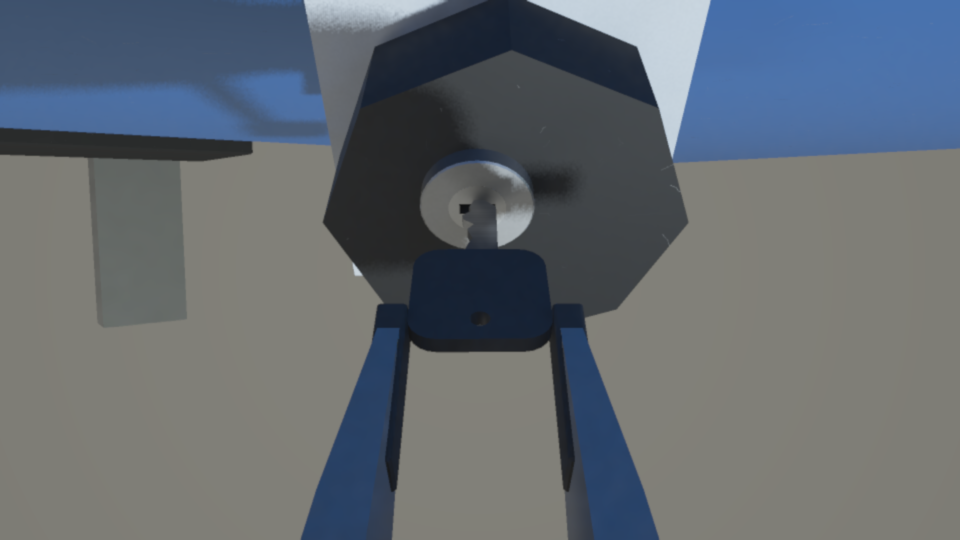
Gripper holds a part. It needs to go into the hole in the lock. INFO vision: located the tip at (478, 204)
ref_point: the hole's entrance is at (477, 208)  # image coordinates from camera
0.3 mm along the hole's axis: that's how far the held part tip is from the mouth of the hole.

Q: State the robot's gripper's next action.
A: Swing the part's rear end 6° further from the camera, pivoting on its tip. Move the part 1.7 mm further from the camera. Then guide it straight in.
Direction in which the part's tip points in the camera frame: [-0.01, -0.62, 0.79]
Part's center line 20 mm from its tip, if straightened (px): (478, 261)
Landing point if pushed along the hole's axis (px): (478, 203)
